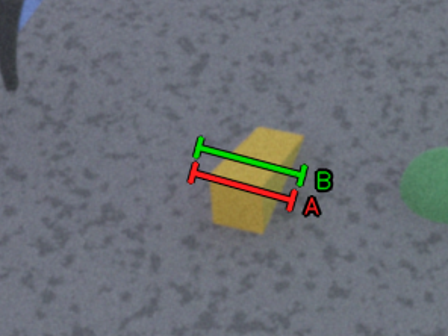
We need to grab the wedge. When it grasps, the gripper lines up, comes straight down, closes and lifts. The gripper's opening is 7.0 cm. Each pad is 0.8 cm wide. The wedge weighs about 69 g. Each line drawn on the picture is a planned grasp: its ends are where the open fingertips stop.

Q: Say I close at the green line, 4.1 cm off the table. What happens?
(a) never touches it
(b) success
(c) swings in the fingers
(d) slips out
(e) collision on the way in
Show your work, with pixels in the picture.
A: Open fingertips: (198, 147) and (302, 175)
Way in: clear.
Between the pads: nothing. They close 0.4 cm short of it.
Answer: a
